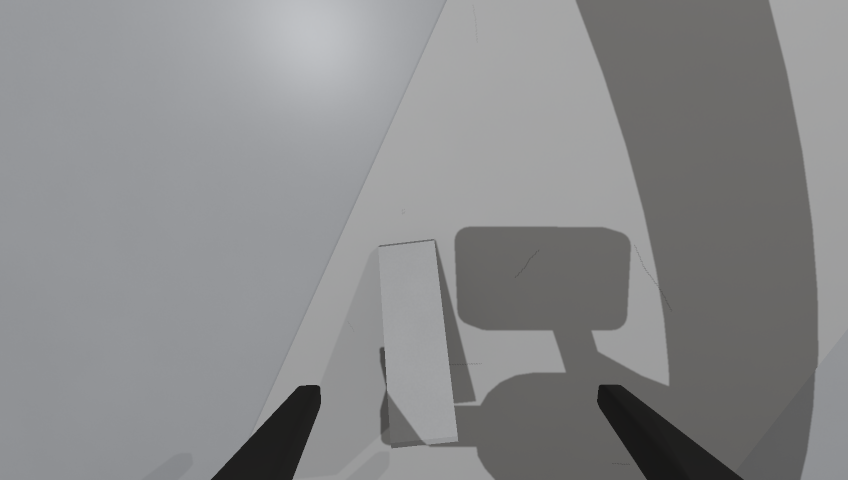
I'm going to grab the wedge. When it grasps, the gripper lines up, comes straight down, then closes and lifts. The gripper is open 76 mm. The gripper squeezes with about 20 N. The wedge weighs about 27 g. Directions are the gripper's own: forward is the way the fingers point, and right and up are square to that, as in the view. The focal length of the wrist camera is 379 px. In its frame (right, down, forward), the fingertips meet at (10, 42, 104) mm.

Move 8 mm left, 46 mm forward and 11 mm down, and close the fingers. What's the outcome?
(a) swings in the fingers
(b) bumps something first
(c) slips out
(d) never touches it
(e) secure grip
e

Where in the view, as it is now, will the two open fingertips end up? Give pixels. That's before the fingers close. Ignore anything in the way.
(331, 347) and (521, 347)

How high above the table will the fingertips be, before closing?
9 mm
